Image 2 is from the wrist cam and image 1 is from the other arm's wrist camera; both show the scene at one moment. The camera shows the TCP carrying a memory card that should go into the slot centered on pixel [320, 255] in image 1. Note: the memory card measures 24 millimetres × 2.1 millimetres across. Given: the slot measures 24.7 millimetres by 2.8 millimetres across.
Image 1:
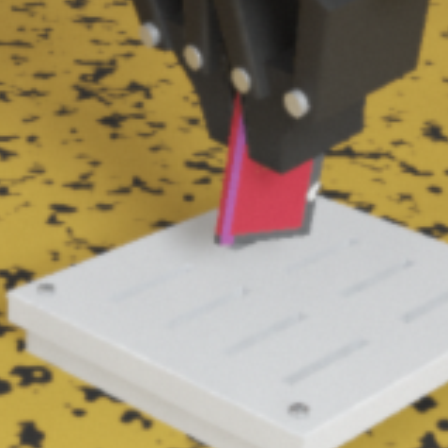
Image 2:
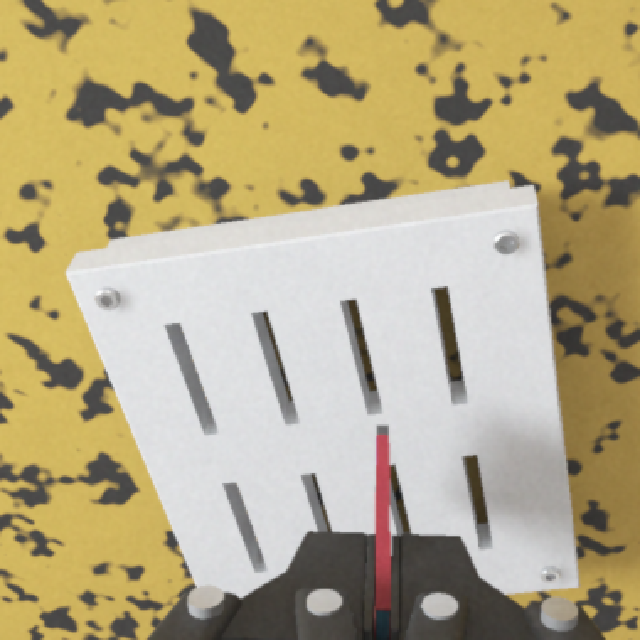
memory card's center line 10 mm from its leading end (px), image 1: (270, 191)
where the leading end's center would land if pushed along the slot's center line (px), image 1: (258, 282)
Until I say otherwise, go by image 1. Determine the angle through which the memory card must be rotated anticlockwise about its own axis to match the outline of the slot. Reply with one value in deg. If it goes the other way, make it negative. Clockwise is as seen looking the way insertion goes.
11
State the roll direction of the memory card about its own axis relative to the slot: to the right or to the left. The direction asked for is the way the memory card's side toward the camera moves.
left
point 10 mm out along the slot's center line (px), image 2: (399, 555)
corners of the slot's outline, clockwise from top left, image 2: (380, 465), (395, 464), (417, 556), (403, 557)
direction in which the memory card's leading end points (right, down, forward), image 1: [-0.13, 0.90, 0.42]
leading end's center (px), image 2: (381, 471)
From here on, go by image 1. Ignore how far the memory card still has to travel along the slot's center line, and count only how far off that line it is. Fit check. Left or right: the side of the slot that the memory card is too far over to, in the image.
Left
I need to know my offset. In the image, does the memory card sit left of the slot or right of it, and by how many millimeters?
Left of it, 12.4 mm
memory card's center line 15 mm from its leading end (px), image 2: (381, 550)
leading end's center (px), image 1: (262, 239)
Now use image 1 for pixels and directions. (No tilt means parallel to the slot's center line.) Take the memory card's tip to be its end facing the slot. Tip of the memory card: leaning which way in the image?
Left
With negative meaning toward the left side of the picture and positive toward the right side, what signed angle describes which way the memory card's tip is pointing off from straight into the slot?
-4°
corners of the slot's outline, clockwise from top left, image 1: (279, 269), (350, 237), (360, 241), (289, 274)
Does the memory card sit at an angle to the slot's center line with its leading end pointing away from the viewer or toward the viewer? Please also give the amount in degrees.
toward, 6°
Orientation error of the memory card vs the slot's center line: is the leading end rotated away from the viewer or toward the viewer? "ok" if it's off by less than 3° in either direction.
toward
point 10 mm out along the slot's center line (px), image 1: (325, 211)
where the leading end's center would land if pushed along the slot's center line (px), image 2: (382, 432)
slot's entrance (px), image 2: (399, 512)
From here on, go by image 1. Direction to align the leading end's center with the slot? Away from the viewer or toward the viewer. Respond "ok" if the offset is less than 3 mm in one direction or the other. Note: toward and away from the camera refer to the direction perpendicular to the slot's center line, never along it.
away
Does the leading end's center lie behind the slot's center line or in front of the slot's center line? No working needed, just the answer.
in front
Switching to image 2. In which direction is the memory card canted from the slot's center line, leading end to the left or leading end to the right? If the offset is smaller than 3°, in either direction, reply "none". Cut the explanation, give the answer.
none
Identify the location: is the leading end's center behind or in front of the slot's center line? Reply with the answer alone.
in front
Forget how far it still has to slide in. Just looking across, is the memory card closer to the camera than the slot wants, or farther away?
closer
